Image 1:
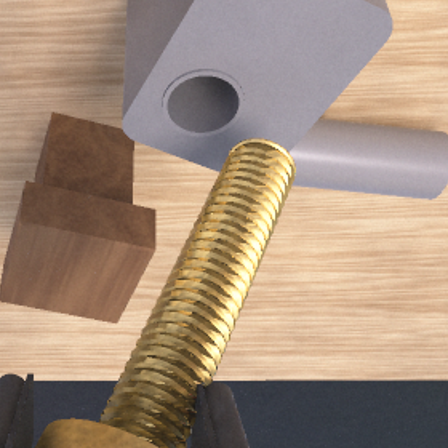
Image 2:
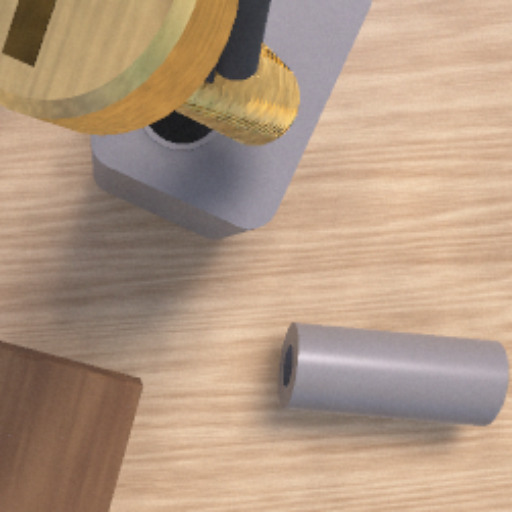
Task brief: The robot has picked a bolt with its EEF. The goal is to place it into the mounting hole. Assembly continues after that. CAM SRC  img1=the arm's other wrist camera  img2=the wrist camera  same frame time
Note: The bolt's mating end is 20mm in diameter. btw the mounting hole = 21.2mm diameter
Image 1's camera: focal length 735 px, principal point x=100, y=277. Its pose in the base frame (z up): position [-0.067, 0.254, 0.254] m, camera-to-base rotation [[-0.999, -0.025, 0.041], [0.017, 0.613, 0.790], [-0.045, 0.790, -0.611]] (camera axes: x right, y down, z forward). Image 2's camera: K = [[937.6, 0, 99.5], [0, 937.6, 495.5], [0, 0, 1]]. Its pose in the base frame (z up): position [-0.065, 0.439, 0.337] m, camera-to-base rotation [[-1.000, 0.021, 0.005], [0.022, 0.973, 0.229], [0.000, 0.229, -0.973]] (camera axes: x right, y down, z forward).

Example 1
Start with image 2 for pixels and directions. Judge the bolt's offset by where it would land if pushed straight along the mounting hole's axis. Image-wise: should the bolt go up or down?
Up

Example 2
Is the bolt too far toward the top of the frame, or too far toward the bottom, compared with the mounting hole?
Too far toward the bottom

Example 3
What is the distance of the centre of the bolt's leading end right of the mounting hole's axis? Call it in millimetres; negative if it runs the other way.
+16.5

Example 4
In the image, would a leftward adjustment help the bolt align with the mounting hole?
Yes
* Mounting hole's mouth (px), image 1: x=202, y=105
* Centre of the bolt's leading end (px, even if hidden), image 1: x=262, y=164
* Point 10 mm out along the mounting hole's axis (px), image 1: x=204, y=127
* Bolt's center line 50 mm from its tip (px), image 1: x=204, y=294
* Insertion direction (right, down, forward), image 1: [0.05, -0.79, 0.61]
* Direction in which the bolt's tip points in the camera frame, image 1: [0.41, -0.73, 0.55]
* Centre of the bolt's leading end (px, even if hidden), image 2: x=259, y=102
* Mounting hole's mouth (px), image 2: x=183, y=100
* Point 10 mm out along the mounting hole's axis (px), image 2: x=186, y=93
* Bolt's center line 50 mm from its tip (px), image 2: x=203, y=61
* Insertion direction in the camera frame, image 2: [0.00, -0.23, 0.97]
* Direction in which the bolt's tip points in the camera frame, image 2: [0.37, -0.22, 0.90]
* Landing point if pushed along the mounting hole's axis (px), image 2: x=246, y=116
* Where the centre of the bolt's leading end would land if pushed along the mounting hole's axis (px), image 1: x=256, y=117

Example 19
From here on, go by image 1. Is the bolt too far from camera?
Yes

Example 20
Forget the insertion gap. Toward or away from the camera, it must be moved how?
Toward the camera
